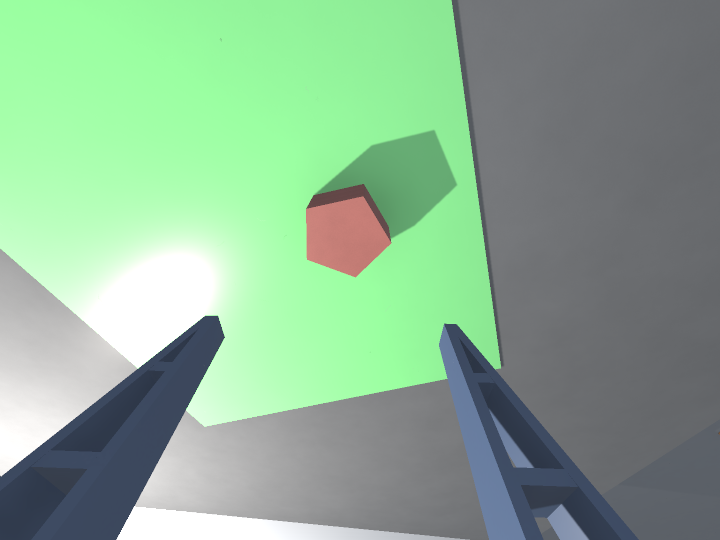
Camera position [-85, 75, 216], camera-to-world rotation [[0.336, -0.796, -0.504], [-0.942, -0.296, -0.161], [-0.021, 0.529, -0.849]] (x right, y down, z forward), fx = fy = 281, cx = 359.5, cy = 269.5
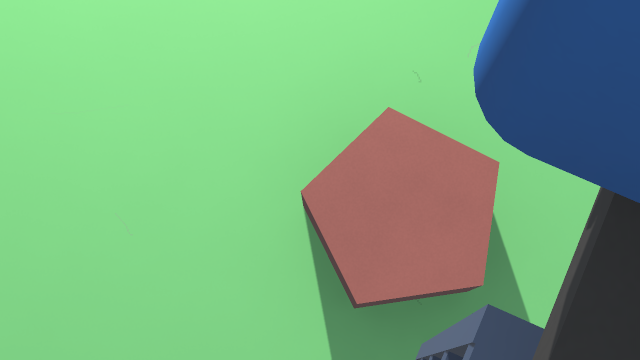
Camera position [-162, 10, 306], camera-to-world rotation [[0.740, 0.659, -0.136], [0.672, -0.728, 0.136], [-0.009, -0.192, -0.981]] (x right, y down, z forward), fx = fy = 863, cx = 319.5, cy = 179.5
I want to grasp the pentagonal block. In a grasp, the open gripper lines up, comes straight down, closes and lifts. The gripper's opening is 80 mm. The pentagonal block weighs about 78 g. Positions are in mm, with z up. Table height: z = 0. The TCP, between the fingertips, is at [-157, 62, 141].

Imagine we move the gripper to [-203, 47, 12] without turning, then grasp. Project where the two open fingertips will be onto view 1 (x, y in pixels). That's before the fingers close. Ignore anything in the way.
[302, 262] and [397, 265]

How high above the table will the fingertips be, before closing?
12 mm

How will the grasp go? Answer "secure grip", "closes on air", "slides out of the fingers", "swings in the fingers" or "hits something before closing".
slides out of the fingers

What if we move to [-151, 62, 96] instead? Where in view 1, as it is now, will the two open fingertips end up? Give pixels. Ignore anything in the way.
[263, 253] and [426, 259]

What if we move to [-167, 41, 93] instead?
[299, 286] and [447, 291]

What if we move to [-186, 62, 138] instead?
[219, 368] and [406, 375]

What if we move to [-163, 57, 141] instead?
[234, 341] and [446, 348]
